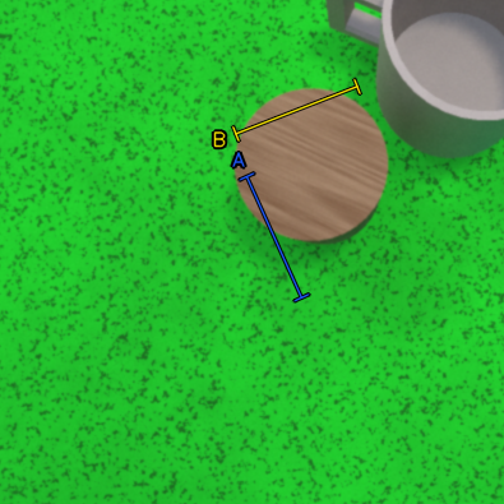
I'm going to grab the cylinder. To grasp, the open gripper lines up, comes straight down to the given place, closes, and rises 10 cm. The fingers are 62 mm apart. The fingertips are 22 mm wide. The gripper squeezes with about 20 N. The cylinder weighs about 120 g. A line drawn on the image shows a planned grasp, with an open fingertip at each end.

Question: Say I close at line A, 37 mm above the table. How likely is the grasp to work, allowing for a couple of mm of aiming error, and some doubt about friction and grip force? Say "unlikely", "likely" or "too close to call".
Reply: unlikely
